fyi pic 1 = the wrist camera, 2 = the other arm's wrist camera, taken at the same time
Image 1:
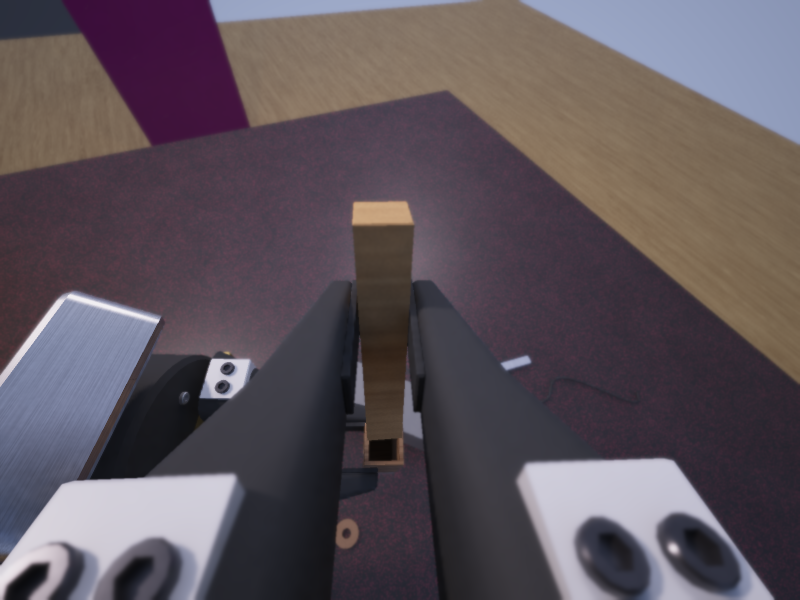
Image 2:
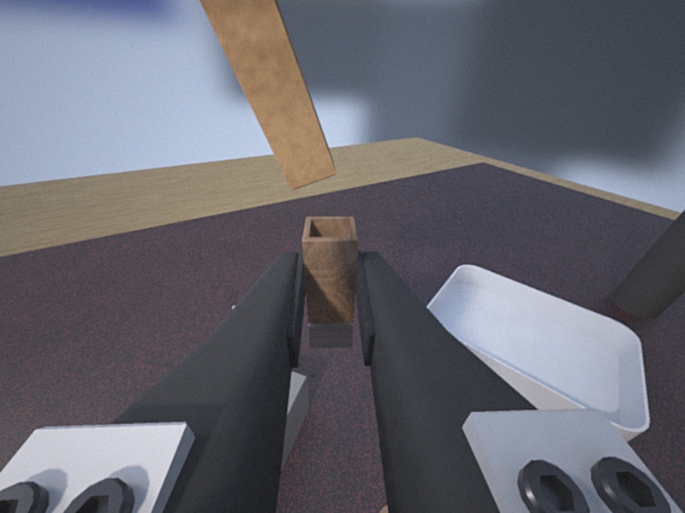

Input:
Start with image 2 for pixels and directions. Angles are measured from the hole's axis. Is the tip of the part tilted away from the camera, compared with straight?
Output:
Yes
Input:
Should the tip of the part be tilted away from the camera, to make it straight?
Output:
No
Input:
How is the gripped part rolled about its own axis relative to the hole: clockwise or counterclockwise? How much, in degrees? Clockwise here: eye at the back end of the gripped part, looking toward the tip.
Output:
3° counterclockwise
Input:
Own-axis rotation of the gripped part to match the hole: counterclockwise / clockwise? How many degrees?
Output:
3° clockwise
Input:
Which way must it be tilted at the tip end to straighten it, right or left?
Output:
left
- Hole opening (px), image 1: [384, 443]
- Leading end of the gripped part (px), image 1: [383, 423]
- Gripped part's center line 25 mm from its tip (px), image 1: [383, 382]
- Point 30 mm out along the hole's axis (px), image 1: [390, 430]
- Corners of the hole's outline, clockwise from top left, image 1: [369, 427], [399, 427], [399, 460], [368, 461]
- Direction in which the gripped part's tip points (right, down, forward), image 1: [-0.03, 0.79, 0.61]
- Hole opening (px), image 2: [330, 227]
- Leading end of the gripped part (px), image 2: [313, 174]
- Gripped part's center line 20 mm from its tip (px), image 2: [281, 96]
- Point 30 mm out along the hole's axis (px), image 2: [329, 123]
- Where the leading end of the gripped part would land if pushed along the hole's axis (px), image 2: [315, 229]
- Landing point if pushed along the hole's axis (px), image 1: [380, 432]
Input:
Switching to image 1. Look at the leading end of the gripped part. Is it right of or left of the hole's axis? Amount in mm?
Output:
2 mm left
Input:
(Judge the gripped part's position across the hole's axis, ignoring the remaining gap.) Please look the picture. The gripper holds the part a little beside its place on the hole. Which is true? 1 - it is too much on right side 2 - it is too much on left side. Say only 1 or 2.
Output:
2
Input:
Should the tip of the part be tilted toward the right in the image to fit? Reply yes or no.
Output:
no
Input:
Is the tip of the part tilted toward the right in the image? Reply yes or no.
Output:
yes
